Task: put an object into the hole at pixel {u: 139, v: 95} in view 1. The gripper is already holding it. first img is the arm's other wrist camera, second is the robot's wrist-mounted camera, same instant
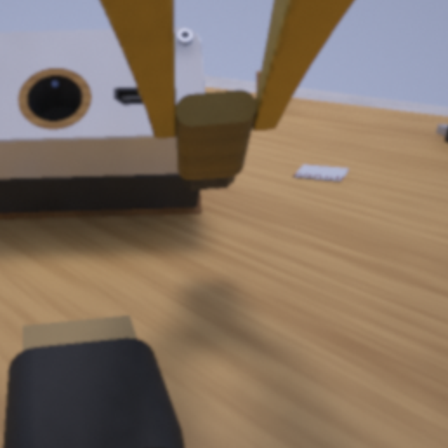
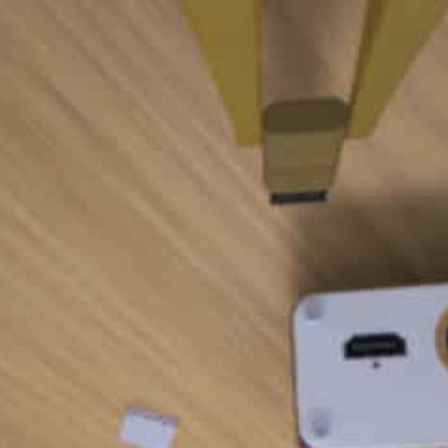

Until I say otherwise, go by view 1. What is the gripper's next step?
Swing the object's rear end 4.0° right and 6.9° farther from the camera, pivoting on its tip. Shift the object 0.0223 m left and 0.0359 m farther from the camera. Then push it straight in.
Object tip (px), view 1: (208, 182)
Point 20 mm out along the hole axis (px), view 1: (139, 43)
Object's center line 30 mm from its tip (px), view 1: (214, 117)
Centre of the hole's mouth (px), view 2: (374, 345)
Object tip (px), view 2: (297, 195)
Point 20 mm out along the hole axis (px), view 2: (383, 336)
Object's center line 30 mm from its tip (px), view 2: (303, 126)
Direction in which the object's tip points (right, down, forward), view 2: [0.09, 0.16, 0.98]
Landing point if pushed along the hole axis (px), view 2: (298, 209)
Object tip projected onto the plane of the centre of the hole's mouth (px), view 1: (204, 202)
